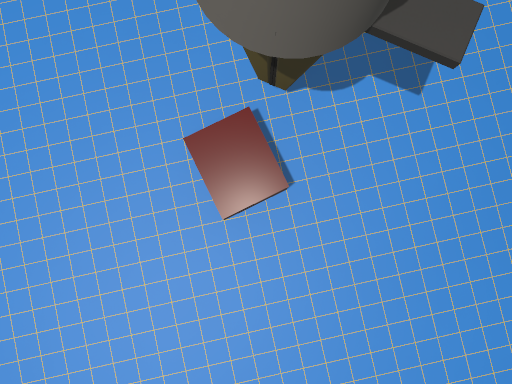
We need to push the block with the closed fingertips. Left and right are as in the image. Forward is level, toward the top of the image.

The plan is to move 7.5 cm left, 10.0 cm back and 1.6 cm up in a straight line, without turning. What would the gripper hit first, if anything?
The block
